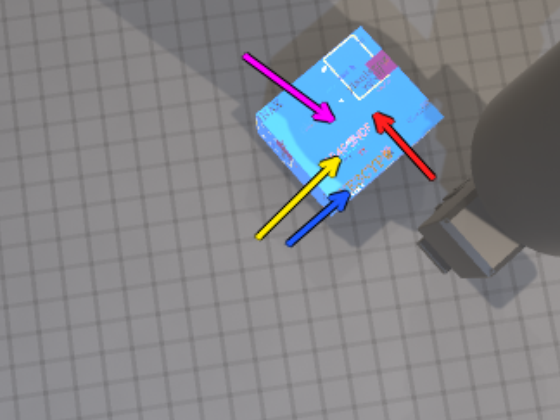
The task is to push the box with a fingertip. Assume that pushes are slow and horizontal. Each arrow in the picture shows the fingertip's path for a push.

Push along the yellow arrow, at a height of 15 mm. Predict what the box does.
It slides, and turns counterclockwise by about 5° (seen from above).
